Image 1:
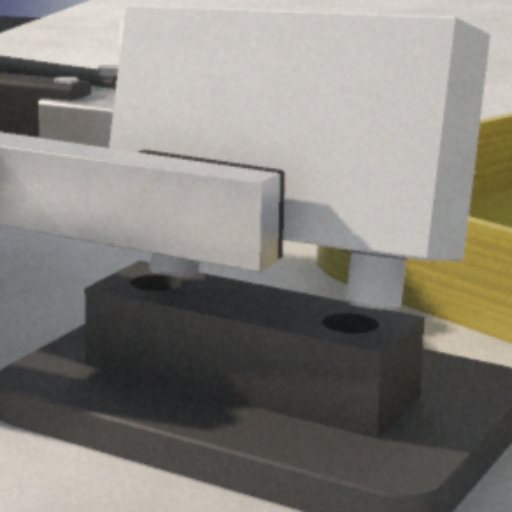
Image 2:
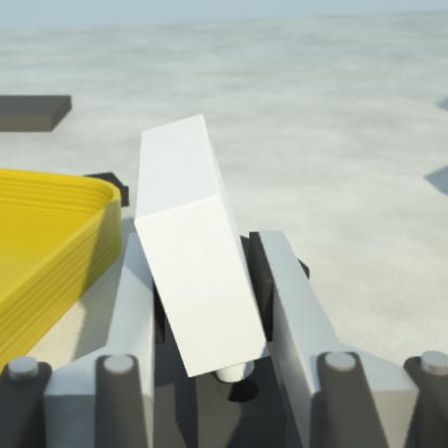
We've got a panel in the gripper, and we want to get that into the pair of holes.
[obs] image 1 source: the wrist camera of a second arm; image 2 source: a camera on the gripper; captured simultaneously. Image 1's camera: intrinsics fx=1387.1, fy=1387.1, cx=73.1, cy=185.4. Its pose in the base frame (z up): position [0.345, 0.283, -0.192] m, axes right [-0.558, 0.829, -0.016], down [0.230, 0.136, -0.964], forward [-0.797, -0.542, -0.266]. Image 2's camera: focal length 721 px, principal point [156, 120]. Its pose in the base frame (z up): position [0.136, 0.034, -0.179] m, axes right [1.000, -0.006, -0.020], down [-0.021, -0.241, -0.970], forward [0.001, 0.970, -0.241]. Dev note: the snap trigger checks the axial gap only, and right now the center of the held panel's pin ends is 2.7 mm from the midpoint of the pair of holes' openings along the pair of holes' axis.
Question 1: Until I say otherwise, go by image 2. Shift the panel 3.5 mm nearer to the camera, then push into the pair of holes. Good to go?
Not yet. Swing the panel's upper end 16.2° to the right and 3.7° further from the camera, pivoting on its leading end. Then make that move, and push it straight in.
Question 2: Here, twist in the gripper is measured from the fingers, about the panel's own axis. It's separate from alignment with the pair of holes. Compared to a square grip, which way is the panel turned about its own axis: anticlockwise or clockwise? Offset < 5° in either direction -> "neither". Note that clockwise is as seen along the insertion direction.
neither
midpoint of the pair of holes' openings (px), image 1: [248, 302]
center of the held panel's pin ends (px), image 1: [268, 289]
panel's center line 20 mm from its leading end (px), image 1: [283, 167]
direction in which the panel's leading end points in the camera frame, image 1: [-0.12, 0.99, 0.01]
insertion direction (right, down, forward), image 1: [0.02, 0.96, 0.27]
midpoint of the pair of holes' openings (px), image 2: [230, 343]
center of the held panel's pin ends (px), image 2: [228, 325]
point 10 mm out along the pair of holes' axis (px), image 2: [230, 305]
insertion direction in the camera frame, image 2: [0.02, 0.97, 0.24]
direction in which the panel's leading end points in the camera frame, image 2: [0.30, 0.92, 0.26]
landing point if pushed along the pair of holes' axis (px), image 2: [228, 335]
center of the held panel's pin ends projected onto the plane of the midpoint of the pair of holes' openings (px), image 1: [268, 305]
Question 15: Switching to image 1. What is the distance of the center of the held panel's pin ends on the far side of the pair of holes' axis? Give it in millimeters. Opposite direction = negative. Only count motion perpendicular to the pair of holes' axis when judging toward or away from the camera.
-1.5
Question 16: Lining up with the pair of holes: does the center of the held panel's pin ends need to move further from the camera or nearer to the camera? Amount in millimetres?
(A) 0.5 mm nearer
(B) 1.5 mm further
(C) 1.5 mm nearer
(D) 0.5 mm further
B
